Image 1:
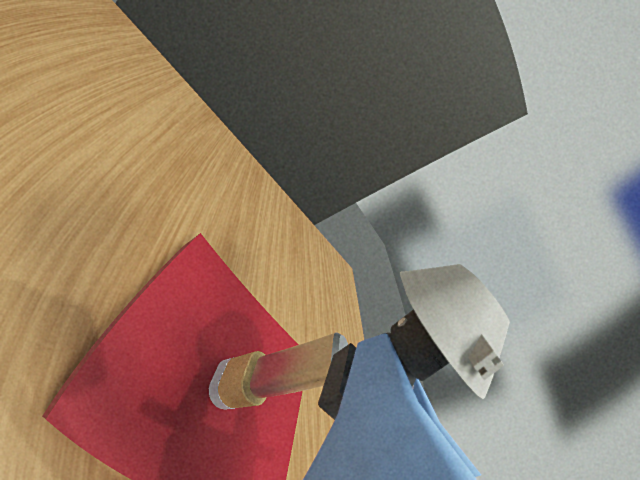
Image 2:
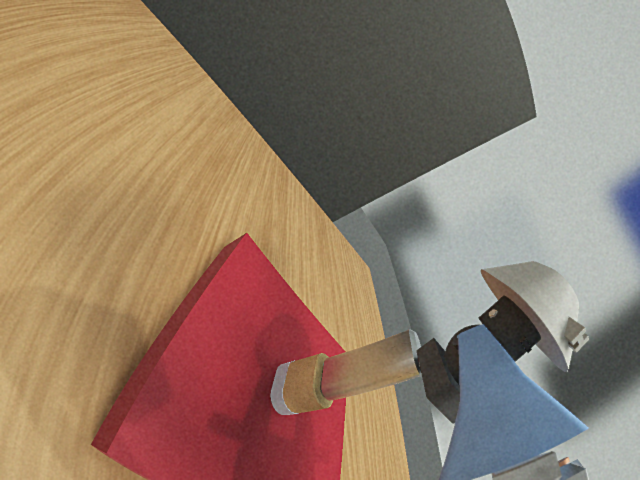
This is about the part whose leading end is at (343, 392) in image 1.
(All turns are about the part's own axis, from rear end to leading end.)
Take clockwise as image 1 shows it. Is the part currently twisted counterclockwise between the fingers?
no
